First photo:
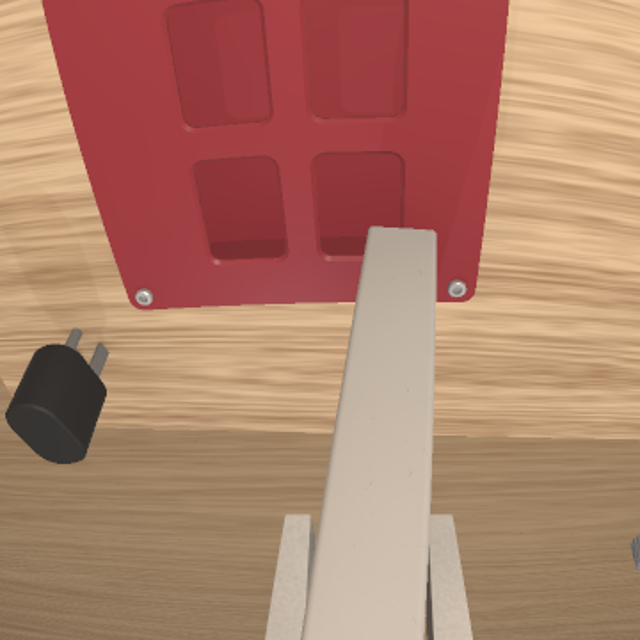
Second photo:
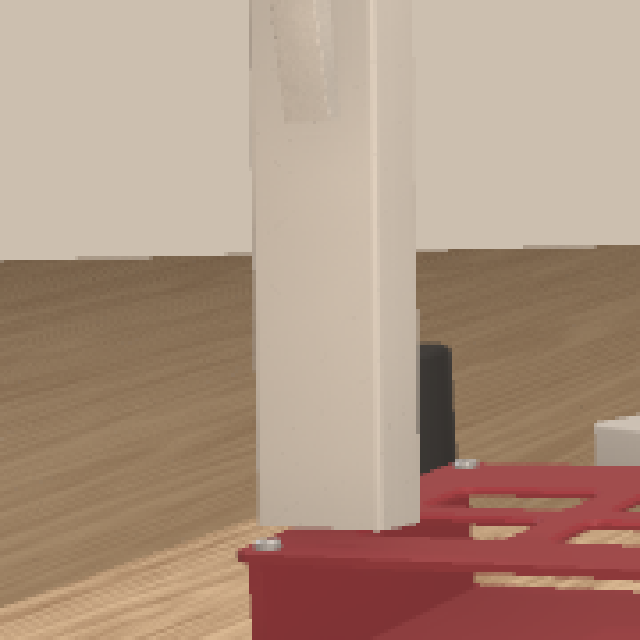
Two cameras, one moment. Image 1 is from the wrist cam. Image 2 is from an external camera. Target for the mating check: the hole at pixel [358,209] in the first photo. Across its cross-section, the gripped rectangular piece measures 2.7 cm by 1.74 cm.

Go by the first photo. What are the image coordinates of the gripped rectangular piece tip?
[400, 270]
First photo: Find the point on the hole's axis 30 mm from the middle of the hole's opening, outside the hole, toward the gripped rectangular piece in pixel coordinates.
[356, 280]
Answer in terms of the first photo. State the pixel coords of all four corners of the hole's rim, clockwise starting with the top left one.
[313, 156], [401, 155], [399, 257], [321, 258]
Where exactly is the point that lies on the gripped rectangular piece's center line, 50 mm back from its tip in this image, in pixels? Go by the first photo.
[387, 413]
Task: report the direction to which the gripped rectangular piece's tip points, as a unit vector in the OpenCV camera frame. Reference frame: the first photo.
[0.09, -0.78, 0.62]
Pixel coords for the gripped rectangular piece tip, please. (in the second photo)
[338, 523]
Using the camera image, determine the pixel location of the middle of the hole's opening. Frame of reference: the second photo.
[449, 526]
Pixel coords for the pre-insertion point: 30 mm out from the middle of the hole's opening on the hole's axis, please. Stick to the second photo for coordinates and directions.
[440, 371]
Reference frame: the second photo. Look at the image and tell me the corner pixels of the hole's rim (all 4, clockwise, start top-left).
[354, 533], [401, 513], [544, 518], [500, 539]
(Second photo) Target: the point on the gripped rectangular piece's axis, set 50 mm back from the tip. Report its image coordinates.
[334, 263]
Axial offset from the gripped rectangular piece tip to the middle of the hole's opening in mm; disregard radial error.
2.0 mm
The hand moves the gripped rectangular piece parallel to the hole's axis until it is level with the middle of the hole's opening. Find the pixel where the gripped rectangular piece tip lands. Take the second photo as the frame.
[339, 533]
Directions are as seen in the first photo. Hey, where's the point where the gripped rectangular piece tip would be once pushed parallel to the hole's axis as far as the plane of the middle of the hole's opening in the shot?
[400, 266]
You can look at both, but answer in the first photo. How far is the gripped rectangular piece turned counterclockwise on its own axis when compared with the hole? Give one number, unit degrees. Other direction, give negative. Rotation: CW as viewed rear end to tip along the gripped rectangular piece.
-1
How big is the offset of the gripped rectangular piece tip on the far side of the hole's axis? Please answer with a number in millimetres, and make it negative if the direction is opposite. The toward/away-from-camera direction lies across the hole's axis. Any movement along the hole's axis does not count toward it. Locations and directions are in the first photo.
18.4
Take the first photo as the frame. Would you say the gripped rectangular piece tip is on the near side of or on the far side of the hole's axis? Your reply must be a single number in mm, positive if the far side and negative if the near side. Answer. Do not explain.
18.4
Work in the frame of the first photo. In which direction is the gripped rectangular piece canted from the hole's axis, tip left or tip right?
right
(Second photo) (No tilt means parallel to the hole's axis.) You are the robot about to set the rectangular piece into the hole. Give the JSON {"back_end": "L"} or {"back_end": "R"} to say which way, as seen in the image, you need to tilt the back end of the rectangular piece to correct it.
{"back_end": "L"}
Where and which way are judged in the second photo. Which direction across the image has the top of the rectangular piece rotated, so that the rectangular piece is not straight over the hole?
Right
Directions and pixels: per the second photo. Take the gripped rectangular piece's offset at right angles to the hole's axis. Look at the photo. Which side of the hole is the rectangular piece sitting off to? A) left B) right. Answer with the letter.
A
